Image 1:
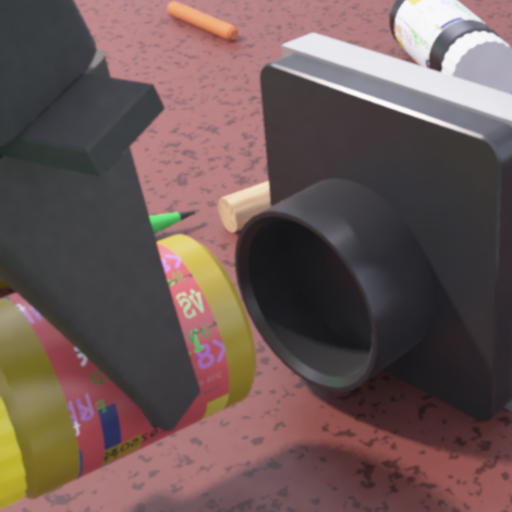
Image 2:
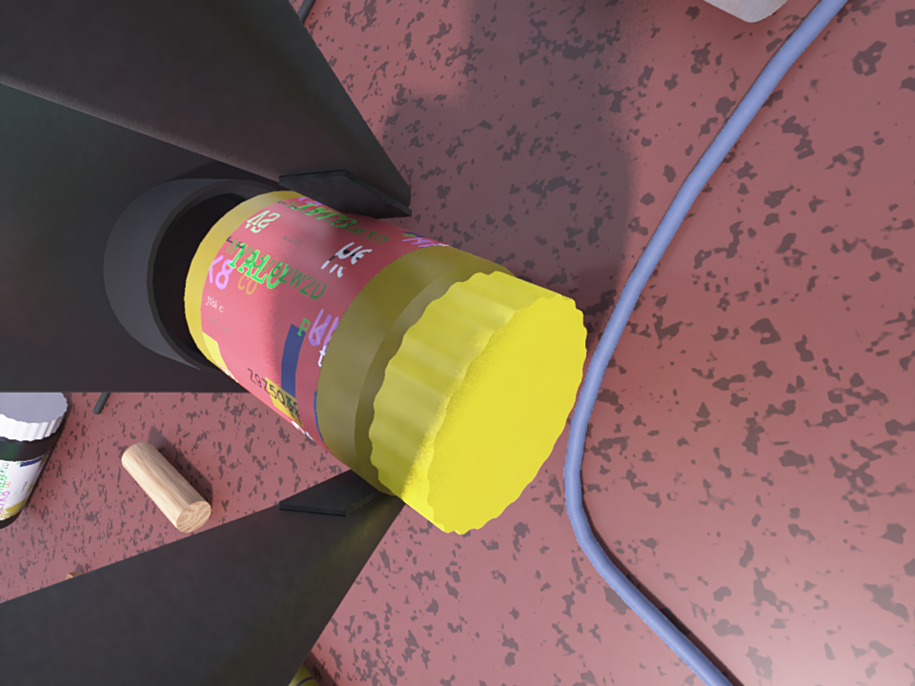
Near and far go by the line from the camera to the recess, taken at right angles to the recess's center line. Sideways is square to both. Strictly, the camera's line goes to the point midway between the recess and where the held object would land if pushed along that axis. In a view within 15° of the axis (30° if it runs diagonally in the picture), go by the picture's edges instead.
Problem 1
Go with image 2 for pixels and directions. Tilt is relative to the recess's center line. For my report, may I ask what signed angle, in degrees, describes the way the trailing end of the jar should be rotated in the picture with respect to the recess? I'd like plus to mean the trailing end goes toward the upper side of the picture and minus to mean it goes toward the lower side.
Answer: +11.3°
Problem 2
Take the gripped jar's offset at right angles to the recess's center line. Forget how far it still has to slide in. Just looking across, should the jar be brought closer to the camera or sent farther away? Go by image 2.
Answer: farther away
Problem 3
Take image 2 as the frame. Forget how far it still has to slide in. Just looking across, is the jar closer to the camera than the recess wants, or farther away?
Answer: closer
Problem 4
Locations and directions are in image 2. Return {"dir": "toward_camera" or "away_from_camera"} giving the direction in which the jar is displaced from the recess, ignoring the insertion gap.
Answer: {"dir": "toward_camera"}
